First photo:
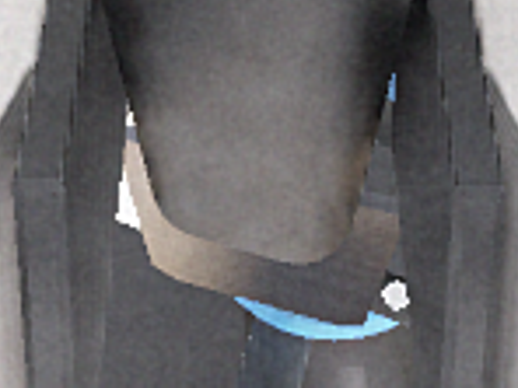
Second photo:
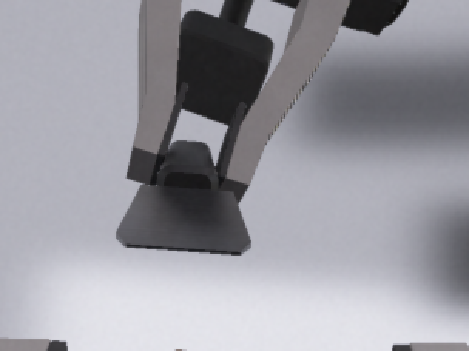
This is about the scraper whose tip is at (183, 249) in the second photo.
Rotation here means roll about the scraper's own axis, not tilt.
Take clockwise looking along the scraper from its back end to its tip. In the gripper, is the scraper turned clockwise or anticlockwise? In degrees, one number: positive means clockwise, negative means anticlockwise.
14
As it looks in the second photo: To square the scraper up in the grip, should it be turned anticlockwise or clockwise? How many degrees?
Clockwise, 14°
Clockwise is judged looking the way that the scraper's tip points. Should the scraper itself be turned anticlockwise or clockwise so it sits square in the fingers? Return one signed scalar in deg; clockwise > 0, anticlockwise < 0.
-14
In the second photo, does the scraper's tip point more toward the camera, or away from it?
Toward
